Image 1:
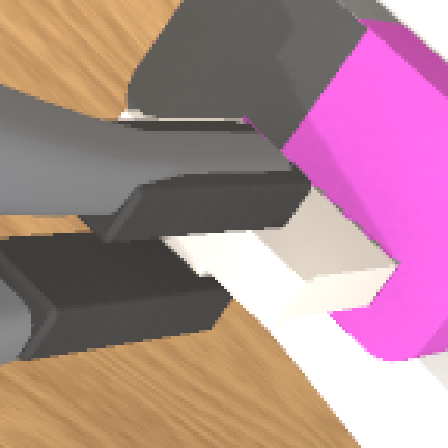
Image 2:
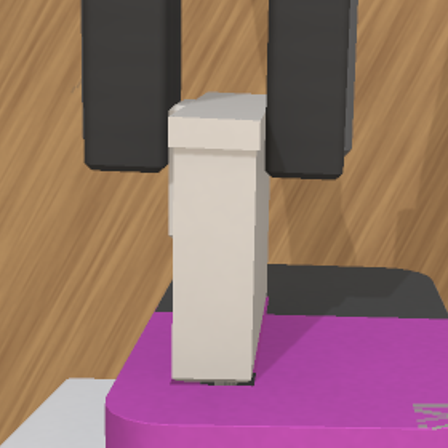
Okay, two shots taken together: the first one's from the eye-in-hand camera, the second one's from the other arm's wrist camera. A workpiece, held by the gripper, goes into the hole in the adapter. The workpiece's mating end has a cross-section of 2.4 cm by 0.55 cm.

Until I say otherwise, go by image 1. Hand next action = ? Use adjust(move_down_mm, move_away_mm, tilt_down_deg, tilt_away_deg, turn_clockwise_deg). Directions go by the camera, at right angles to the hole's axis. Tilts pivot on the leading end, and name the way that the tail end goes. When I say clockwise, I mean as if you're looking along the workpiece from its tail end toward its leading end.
adjust(-0.1, 0.1, 0, 0, 0)
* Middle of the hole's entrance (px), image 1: [305, 210]
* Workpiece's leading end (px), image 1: [305, 211]
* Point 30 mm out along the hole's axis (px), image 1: [116, 222]
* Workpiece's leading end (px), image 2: [226, 333]
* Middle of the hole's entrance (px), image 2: [226, 334]
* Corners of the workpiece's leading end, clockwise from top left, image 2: [207, 294], [266, 296], [251, 383], [172, 382]
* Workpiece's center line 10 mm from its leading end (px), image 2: [228, 213]
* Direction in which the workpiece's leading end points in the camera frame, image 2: [-0.05, 0.98, 0.20]
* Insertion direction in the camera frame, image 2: [-0.05, 0.98, 0.20]
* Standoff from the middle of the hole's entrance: 0.2 mm
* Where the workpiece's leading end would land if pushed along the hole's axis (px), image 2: [226, 335]
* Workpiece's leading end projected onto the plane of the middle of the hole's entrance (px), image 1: [306, 211]
